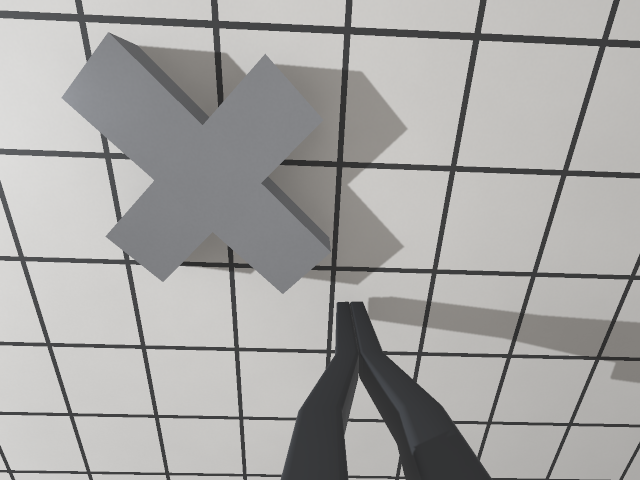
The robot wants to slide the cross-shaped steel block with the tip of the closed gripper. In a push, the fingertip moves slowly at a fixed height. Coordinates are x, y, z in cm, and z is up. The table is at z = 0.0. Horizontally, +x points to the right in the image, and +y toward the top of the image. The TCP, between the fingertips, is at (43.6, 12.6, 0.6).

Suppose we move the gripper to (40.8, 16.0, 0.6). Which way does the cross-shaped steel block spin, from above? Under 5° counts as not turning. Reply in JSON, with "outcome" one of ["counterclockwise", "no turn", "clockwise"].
{"outcome": "no turn"}
